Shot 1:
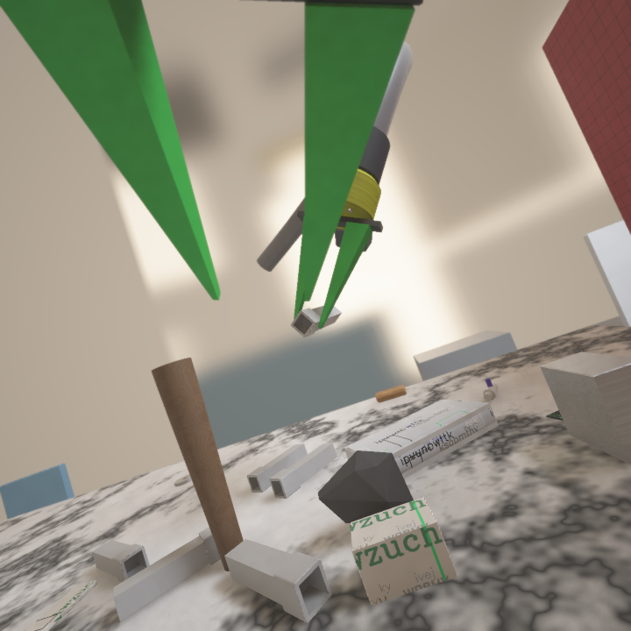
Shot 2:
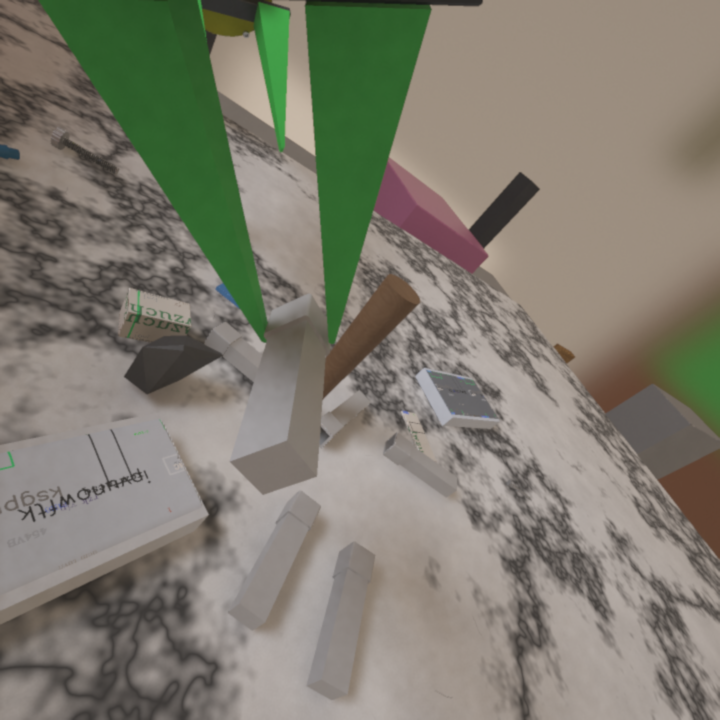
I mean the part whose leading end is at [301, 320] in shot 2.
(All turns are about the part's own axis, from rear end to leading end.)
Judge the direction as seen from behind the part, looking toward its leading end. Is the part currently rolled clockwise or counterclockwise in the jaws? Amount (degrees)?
26° counterclockwise
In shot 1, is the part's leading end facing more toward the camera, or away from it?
toward
